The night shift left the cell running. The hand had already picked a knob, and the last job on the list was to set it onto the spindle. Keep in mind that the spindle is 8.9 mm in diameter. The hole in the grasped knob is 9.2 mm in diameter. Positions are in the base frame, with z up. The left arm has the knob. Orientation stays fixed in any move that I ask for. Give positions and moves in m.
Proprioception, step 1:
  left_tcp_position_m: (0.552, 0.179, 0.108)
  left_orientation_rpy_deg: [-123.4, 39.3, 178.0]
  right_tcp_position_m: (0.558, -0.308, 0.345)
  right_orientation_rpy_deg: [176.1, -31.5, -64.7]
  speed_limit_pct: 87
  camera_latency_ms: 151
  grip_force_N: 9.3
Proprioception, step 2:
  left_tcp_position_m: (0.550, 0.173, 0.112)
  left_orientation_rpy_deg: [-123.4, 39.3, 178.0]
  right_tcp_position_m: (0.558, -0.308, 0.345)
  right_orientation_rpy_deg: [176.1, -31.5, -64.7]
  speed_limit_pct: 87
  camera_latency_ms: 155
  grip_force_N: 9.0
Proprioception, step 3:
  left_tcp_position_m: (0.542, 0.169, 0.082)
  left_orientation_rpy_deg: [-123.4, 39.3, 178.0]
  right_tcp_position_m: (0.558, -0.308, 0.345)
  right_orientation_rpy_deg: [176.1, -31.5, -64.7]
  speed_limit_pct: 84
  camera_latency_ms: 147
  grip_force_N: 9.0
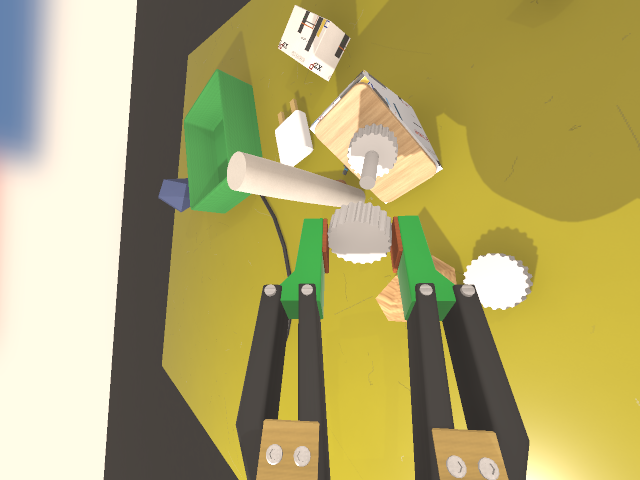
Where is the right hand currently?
(0.558, -0.308, 0.345)
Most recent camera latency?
147 ms
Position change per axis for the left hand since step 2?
(-0.008, -0.004, -0.030)
